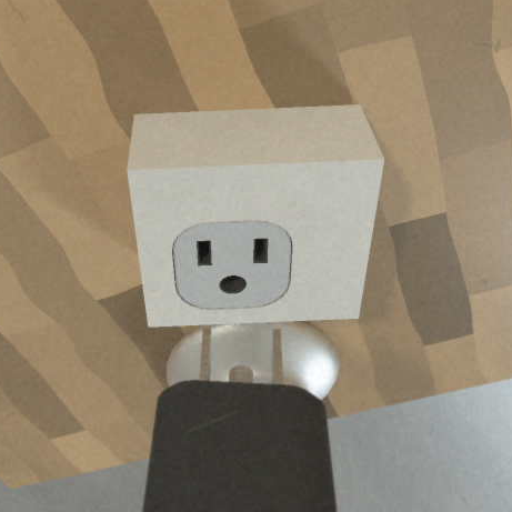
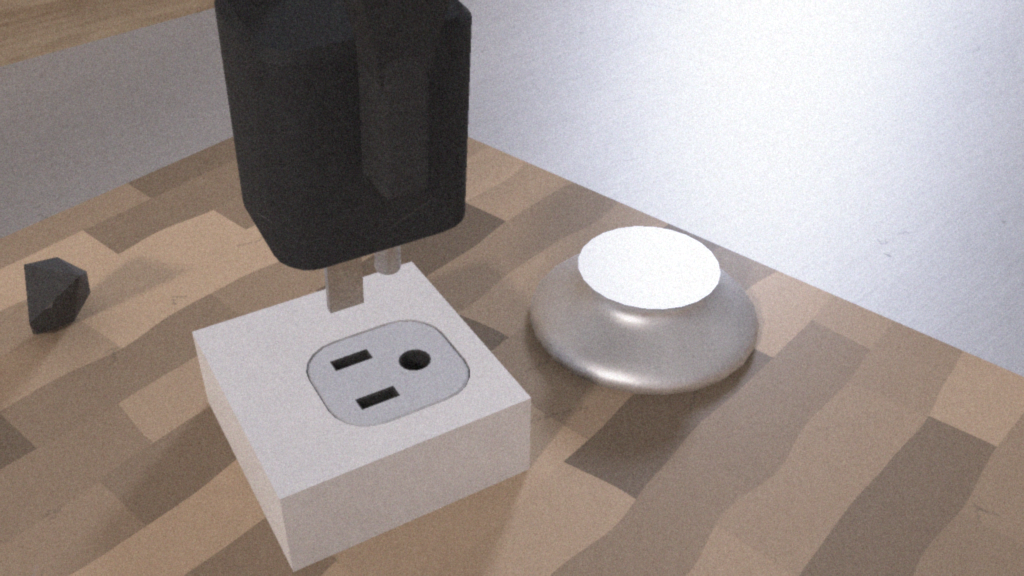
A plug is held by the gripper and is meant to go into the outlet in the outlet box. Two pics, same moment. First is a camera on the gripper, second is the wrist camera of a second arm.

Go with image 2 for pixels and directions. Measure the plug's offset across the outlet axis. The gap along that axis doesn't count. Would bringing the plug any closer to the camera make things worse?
Yes
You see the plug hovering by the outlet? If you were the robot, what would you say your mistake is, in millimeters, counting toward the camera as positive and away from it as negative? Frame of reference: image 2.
+1.4 mm
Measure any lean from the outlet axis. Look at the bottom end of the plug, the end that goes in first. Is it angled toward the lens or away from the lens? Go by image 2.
away
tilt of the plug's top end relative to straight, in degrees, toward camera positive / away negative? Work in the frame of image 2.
+5°
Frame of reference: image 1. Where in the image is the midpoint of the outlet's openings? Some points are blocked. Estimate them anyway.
(232, 267)
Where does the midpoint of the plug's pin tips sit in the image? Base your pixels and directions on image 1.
(241, 352)
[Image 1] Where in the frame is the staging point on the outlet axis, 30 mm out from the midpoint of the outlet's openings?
(243, 394)
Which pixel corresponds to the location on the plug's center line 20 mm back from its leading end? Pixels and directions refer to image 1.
(239, 465)
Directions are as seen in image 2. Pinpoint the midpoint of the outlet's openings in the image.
(388, 369)
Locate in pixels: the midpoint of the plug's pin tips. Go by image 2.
(358, 277)
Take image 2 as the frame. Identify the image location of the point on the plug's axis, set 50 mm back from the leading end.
(344, 25)
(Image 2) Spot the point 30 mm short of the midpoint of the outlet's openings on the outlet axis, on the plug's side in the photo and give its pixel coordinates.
(377, 245)
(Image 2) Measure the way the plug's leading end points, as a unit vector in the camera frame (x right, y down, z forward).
[-0.05, 0.75, 0.66]
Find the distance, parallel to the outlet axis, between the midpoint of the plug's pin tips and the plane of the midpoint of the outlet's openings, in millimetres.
24.2 mm
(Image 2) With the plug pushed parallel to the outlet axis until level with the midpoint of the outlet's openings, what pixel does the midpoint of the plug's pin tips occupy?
(368, 376)
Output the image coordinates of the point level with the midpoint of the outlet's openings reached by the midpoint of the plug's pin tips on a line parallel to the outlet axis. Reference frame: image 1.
(232, 255)
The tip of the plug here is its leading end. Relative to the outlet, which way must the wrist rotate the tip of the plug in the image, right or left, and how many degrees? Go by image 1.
Left, 5 degrees
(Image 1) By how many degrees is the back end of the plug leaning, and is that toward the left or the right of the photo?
5°, toward the left.
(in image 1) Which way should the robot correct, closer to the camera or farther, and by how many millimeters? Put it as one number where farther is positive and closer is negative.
+4.2 mm
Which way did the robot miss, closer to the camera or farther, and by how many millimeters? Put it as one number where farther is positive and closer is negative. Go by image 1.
-4.2 mm
